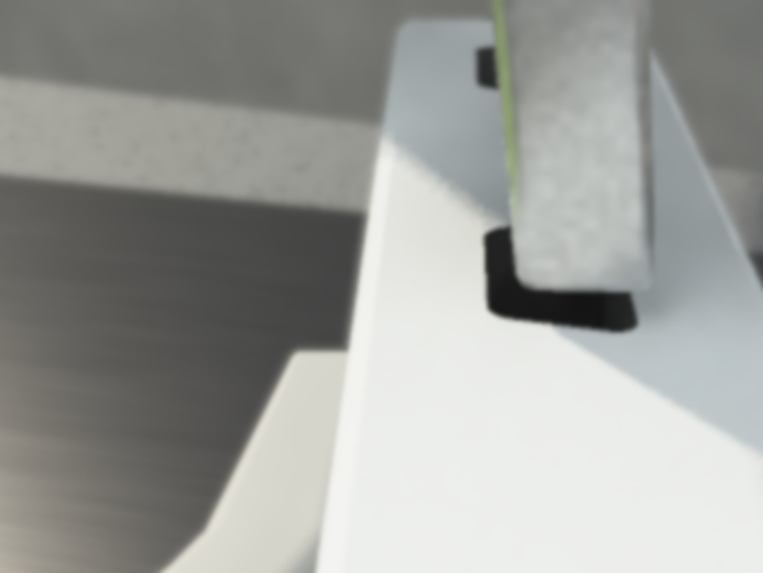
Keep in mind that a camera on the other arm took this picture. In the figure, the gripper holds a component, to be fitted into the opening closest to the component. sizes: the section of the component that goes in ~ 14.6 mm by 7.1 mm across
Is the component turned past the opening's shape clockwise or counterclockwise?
clockwise
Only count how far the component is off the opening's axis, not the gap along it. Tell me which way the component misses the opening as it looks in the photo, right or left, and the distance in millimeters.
Right, 1.5 millimeters
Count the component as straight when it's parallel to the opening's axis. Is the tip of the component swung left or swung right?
It's swung right.
